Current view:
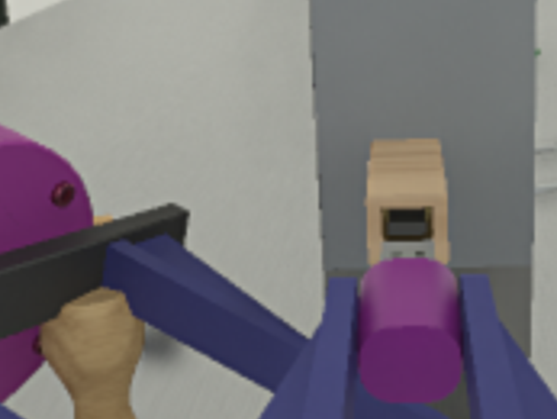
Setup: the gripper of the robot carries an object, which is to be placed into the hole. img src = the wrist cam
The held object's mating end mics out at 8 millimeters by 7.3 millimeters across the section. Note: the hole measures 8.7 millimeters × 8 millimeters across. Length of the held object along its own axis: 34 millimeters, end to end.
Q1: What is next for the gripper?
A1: It's lined up and straight, so slide it straight in.
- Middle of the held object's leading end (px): [408, 263]
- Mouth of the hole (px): [407, 230]
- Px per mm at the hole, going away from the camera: 5.7
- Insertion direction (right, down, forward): [0.06, -0.32, 0.95]
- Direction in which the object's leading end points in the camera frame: [0.06, -0.32, 0.94]
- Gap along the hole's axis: 1.46 cm
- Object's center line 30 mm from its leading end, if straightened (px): [410, 350]
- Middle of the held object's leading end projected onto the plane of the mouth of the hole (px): [407, 230]
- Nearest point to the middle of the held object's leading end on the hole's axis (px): [408, 263]
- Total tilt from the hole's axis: 0°
